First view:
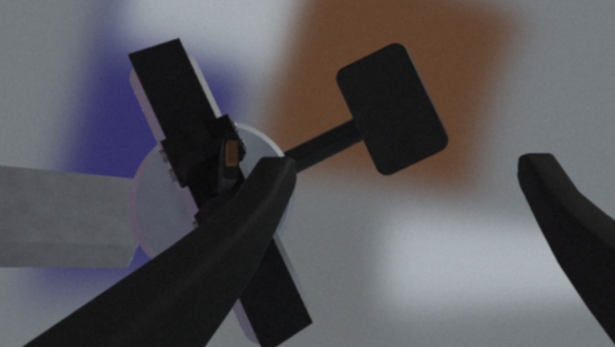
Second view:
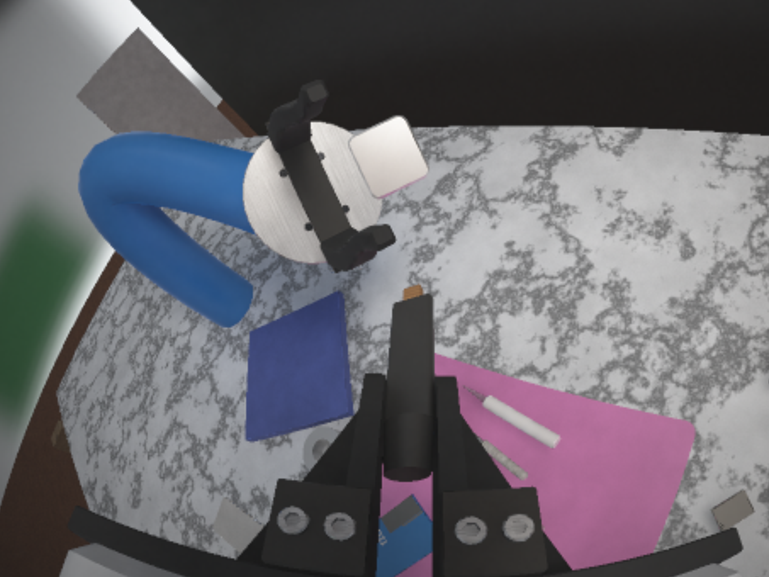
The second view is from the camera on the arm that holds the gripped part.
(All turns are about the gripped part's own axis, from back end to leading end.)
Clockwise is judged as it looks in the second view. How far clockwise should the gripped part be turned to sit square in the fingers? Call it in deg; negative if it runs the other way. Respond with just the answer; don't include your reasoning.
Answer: 24
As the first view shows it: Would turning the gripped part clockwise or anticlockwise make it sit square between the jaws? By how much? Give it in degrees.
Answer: anticlockwise, 24 degrees
